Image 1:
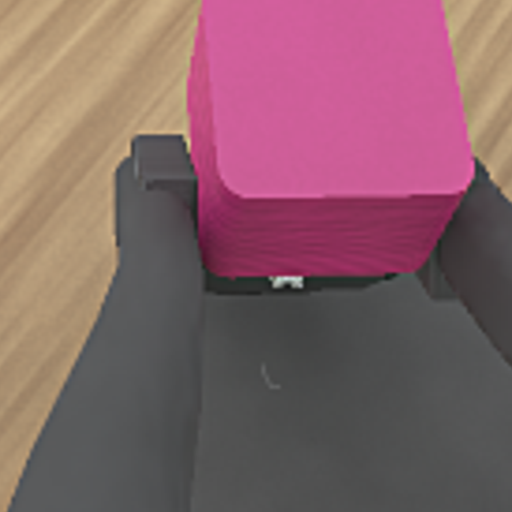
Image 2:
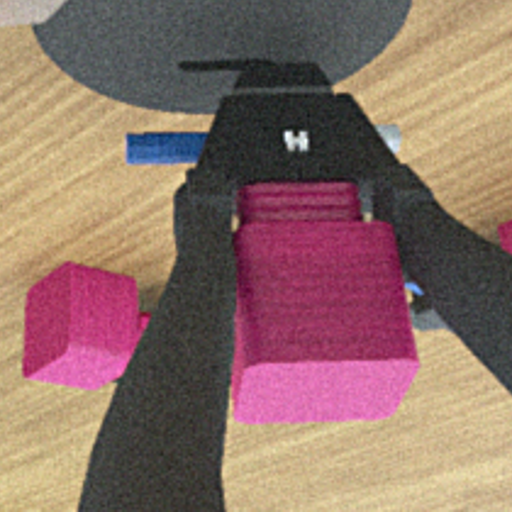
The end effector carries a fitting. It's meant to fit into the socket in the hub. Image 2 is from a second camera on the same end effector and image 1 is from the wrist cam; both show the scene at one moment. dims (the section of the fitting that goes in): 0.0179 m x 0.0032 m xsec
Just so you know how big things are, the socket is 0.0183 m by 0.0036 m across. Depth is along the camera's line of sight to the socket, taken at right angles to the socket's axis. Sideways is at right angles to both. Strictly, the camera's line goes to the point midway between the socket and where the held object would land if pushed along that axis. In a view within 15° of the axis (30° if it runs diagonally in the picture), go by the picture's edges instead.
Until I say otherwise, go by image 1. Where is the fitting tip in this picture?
(262, 284)
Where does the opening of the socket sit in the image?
(329, 268)
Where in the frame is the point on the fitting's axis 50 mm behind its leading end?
(322, 112)
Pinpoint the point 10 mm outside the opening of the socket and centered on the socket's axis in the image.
(341, 238)
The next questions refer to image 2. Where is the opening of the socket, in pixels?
(226, 65)
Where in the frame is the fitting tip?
(279, 66)
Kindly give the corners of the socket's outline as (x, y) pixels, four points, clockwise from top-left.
(178, 60), (275, 59), (273, 70), (177, 71)
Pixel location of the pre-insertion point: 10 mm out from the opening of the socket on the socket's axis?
(230, 112)
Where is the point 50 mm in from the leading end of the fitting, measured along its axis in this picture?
(316, 340)
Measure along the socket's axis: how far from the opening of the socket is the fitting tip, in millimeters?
2.2 mm
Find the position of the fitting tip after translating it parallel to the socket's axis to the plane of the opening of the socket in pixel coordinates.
(278, 56)
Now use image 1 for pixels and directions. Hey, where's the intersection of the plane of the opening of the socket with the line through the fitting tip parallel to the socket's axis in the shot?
(260, 291)
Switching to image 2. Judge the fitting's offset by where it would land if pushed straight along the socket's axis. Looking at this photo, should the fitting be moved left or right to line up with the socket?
It should be moved left.
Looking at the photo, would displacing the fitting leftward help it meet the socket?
Yes
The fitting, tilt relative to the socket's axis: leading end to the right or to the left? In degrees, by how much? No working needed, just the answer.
0 degrees
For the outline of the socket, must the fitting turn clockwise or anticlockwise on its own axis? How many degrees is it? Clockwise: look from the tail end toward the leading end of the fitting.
0 degrees
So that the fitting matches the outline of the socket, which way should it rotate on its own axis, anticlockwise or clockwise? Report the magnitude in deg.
0 degrees
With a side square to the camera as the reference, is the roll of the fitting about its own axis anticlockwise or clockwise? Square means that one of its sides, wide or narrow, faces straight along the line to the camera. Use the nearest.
clockwise
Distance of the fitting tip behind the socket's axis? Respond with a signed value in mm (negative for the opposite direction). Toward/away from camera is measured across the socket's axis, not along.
-1.3
